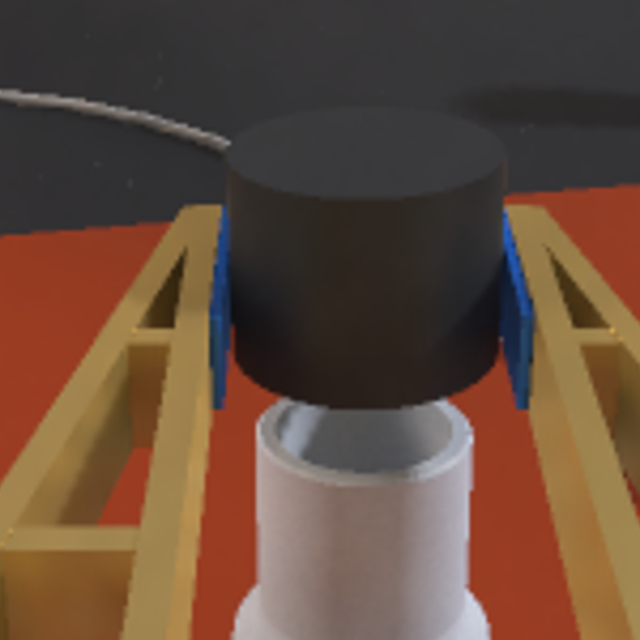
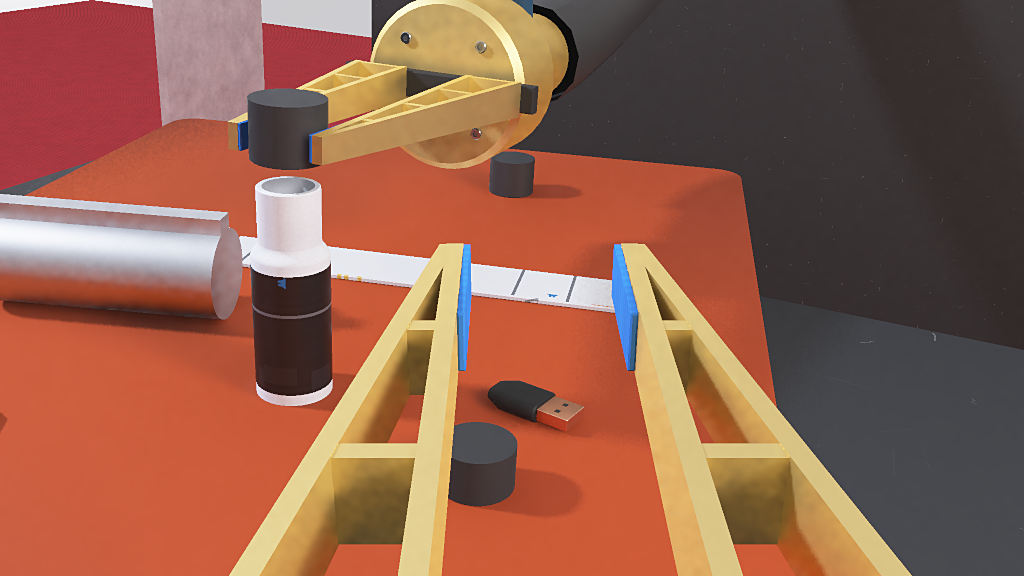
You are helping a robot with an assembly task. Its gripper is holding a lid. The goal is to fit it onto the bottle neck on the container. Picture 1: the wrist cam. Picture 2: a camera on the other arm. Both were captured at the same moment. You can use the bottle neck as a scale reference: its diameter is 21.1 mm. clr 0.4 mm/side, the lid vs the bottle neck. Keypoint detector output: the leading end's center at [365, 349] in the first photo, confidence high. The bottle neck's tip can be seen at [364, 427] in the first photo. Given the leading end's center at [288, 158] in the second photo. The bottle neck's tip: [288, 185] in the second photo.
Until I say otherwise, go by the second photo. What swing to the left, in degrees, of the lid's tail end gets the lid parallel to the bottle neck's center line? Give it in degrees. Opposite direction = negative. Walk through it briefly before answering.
Leading end at [288, 158]
10 mm back along its center line: [288, 128]
If it were straight, that would be at [287, 128]
The difference has a component of 0.5 px to the right
At about 3.2 px/mm, that's 0.5 / 3.2 = 0.2 mm
Its tail end leans asin(0.2 / 10) = 1° that way, so its leading end points to the left
Final answer: 1
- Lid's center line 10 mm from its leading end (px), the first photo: [365, 251]
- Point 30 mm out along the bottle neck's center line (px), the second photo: [285, 94]
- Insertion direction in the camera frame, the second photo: [-0.05, 0.92, 0.39]
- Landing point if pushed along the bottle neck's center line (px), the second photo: [289, 184]
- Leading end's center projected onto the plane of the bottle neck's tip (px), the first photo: [364, 431]
